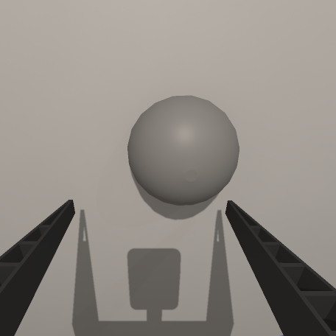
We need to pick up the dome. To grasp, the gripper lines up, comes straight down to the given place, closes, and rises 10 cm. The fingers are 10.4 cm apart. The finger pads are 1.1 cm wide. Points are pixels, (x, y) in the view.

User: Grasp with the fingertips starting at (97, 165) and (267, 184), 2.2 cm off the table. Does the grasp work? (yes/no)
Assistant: no
